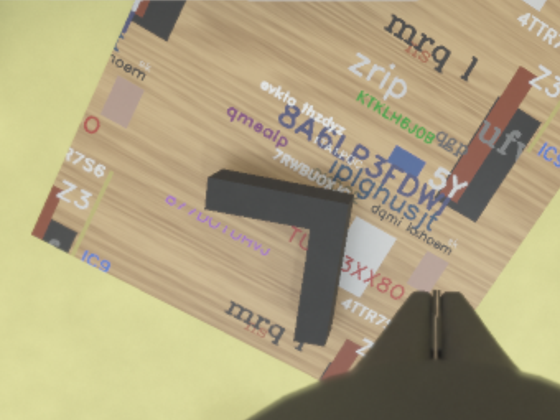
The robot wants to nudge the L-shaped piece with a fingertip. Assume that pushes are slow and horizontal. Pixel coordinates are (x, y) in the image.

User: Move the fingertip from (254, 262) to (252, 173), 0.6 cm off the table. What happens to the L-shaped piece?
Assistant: It slides, and turns clockwise by about 25° (seen from above).
